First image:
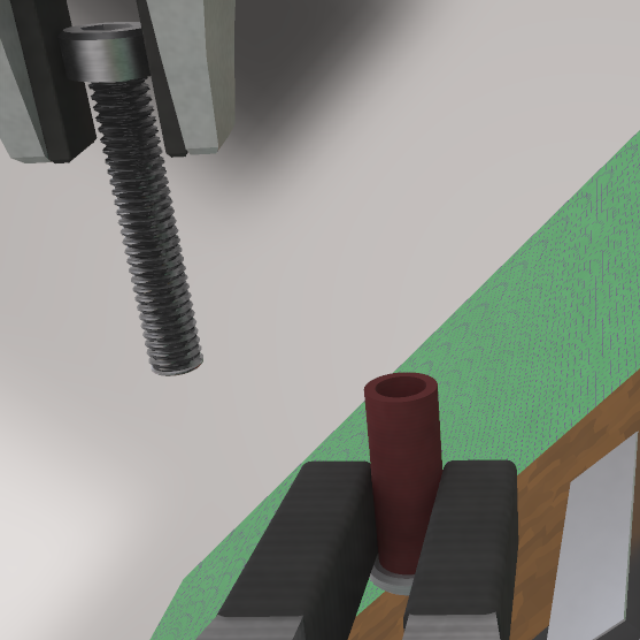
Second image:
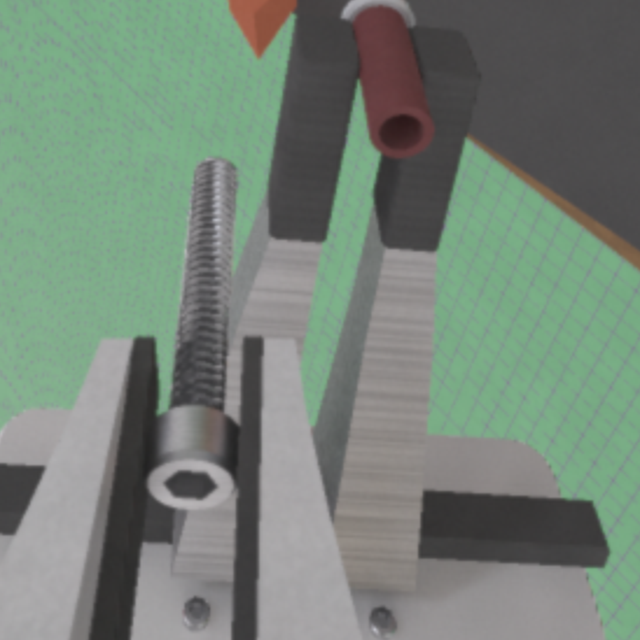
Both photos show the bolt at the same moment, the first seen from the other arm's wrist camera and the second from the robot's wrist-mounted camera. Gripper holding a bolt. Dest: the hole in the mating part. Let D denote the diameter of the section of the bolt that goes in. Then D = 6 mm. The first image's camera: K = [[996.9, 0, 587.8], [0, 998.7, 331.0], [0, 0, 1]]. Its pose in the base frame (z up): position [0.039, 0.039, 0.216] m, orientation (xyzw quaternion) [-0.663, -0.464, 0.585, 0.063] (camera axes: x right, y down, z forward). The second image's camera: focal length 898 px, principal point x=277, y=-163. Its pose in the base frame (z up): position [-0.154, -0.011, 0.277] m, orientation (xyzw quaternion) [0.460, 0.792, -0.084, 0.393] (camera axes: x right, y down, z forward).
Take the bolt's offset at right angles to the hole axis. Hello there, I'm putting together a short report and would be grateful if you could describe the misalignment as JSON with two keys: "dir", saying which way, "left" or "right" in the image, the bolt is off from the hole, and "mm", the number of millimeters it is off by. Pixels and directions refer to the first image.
{"dir": "left", "mm": 25.4}
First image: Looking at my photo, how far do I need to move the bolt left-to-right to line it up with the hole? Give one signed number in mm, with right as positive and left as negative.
+25.4 mm
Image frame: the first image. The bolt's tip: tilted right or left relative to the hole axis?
right
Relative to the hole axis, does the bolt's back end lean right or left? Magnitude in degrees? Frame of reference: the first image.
2 degrees left
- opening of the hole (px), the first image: x=400, y=386
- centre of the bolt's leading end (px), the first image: x=177, y=365
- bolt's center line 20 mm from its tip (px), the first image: x=143, y=201
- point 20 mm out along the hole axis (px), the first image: x=389, y=230
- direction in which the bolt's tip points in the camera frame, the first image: [0.02, 0.91, 0.42]
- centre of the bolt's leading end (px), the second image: x=215, y=172
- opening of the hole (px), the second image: x=401, y=132
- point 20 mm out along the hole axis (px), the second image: x=427, y=250
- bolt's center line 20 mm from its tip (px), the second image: x=204, y=308
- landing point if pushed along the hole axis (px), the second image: x=217, y=144
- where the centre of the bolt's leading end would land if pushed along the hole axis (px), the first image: x=184, y=405
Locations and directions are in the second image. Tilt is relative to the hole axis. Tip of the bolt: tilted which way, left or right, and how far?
2° to the right
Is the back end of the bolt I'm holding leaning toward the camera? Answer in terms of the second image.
No.
